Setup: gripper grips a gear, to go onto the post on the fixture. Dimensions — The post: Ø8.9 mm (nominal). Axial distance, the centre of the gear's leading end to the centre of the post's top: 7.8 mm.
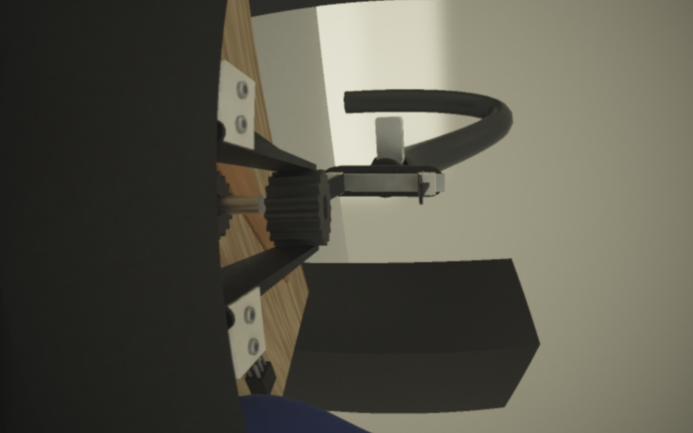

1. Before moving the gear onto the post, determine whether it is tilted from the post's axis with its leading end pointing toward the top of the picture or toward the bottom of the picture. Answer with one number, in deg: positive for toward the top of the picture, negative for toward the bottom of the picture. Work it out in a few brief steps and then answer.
Leading end at (276, 209)
20 mm back along its center line: (319, 207)
If it were straight, that would be at (319, 208)
The difference has a component of 0.6 px toward the top of the picture
At about 2.29 px/mm, that's 0.6 / 2.29 = 0.3 mm
Its back end leans asin(0.3 / 20) = 1° that way, so its leading end points toward the bottom of the picture
Answer: -1

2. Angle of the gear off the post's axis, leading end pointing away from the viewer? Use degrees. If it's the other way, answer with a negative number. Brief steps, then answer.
If it were straight, the gear would be seen about 69° from end-on
It's seen about 72° from end-on
Its back end leans 72 - 69 = 3° away from the viewer, so its leading end points toward the viewer
Answer: -3

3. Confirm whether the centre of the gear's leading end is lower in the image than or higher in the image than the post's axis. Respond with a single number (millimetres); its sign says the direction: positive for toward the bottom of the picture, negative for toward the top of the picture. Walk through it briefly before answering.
Leading end at (276, 209), post at (261, 204)
Gap along the axis ≈ 7.8 mm
Pushed straight on, it lands at (260, 209)
Its miss has a component of 5.1 px toward the bottom of the picture
Scale that way ≈ 2.19 px/mm
Offset = 5.1 / 2.19 = 2.3 mm
Answer: +2.3

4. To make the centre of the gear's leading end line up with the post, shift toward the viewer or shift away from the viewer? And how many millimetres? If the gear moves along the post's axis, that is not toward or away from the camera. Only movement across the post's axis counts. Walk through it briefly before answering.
Leading end at (276, 209), post at (261, 204)
Gap along the axis ≈ 7.8 mm
Pushed straight on, it lands at (260, 209)
Its miss has a component of 0.9 px toward the viewer
Scale that way ≈ 0.85 px/mm
Offset = 0.9 / 0.85 = 1.1 mm
Answer: 1.1 mm away
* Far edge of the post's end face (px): (265, 204)
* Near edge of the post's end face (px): (257, 204)
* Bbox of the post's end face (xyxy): [257, 194, 265, 214]
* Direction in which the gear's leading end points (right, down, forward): [-1.00, 0.04, 0.06]
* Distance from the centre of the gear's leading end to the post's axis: 2.6 mm
